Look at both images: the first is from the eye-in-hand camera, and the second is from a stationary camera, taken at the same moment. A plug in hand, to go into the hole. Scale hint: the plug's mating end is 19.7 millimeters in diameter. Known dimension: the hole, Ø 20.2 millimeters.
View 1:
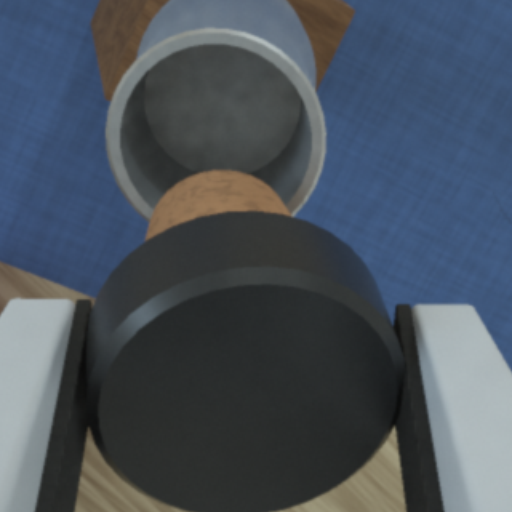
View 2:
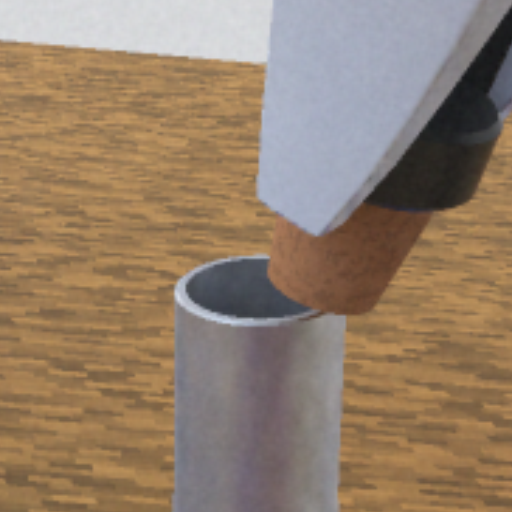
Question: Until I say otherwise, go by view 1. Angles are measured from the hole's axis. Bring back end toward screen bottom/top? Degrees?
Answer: Toward screen top, 15.8°
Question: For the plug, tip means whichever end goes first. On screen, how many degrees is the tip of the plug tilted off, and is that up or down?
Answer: 15.8°, up
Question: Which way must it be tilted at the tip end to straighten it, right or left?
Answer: right
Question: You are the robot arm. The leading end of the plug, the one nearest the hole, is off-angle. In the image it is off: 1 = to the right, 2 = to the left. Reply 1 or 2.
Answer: 2
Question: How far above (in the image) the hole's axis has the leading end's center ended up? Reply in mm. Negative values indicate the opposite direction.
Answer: -9.3
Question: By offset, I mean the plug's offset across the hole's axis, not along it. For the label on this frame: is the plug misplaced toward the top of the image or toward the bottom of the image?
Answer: Bottom
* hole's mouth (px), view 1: (216, 141)
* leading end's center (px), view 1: (219, 232)
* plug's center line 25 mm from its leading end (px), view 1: (245, 378)
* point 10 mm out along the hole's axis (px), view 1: (213, 160)
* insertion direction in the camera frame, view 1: [-0.06, -0.33, 0.94]
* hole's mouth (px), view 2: (260, 287)
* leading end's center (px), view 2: (321, 285)
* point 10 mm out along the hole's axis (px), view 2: (261, 219)
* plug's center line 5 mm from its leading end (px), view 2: (334, 253)
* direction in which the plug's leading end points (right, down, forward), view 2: [-0.19, 0.79, 0.58]
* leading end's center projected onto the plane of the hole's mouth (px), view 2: (320, 301)
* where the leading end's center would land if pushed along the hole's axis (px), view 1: (220, 226)
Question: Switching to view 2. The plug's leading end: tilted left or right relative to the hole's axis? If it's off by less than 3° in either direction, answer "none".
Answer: left
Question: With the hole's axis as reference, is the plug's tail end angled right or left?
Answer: right
